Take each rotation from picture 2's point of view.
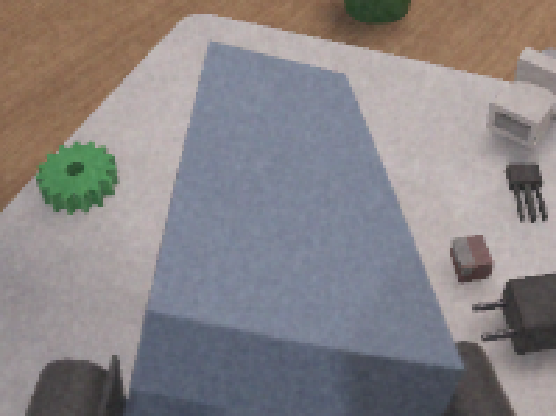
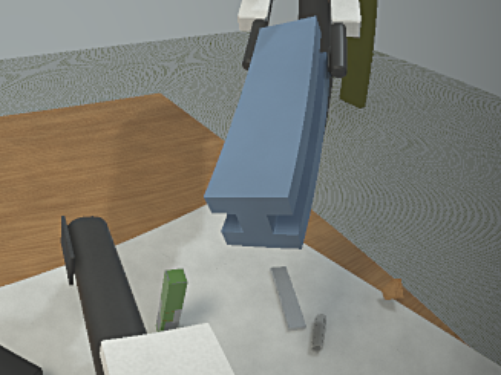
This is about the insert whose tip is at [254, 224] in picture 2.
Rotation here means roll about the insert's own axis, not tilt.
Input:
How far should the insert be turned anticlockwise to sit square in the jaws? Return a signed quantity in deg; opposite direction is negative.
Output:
-17
